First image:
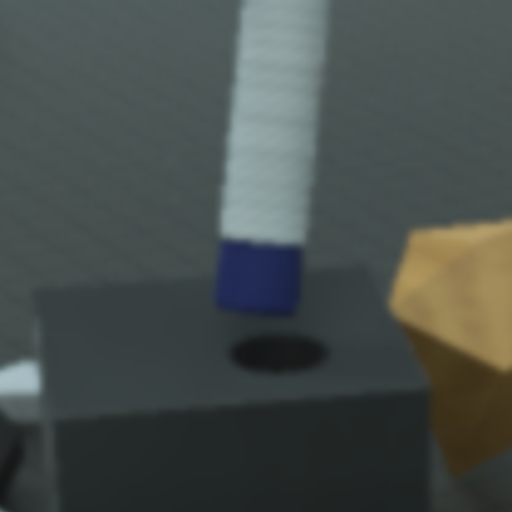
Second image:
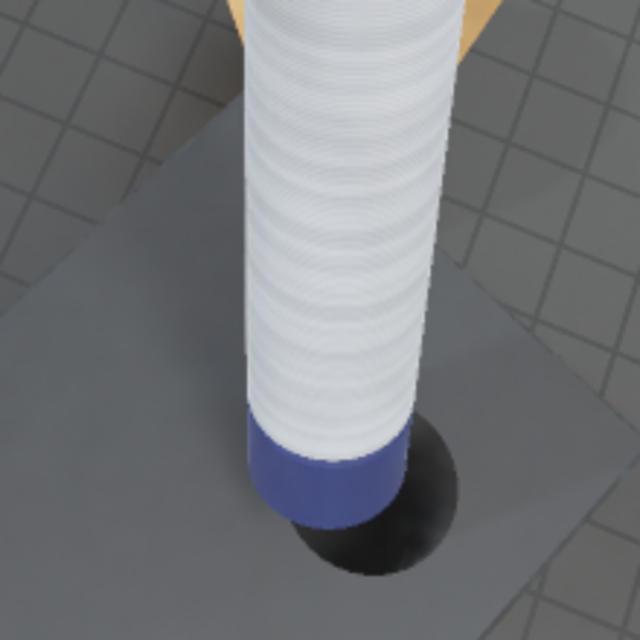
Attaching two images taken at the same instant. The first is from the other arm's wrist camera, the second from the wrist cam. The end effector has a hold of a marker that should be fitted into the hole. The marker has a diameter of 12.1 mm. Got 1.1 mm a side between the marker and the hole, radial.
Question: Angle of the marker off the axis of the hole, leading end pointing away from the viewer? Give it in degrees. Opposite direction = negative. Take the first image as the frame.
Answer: -20

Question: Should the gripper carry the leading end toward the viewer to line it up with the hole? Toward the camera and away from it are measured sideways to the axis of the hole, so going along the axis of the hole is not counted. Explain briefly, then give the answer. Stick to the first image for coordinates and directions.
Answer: The first image: leading end at (255, 312), hole at (279, 353)
The second image: leading end at (325, 464), hole at (370, 484)
Let g be the gap along the axis, d the offset away from the first image's camera, and s the offset to the right in the first image
s ≈ -3.2 mm
In the first image it looks 6.0 mm out along the axis: 0.91 g + 0.42 d = 6.0
In the second image it looks -3.4 mm across the axis (right is positive): -0.99 d + 0.11 s = -3.4
Solving: g = 5.2 mm, d = 3.1 mm
Answer: yes

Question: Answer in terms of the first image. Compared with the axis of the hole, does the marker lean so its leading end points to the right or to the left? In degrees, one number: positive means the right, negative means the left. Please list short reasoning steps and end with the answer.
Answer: Leading end at (255, 312)
30 mm back along its center line: (276, 106)
If it were straight, that would be at (249, 116)
The difference has a component of 26.8 px to the right
At about 7.17 px/mm, that's 26.8 / 7.17 = 3.7 mm
Its back end leans asin(3.7 / 30) = 7° that way, so its leading end points to the left
Answer: -7
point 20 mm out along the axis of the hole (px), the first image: (275, 225)
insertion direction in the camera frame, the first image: [-0.04, 0.89, 0.45]
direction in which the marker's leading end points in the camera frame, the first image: [-0.11, 0.99, 0.11]
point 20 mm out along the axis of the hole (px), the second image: (422, 431)
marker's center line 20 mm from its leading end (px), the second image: (335, 311)
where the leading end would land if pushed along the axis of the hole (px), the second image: (315, 477)
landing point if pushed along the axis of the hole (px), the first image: (256, 345)

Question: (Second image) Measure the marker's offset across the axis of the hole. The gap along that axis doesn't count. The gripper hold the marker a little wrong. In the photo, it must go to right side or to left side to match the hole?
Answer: Right side

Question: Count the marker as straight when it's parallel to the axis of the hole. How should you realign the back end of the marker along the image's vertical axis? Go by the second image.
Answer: Tilt it down

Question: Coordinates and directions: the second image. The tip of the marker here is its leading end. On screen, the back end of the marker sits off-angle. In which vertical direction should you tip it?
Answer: Down

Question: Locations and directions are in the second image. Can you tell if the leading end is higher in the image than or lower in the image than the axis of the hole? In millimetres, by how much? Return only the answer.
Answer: 0.5 mm higher
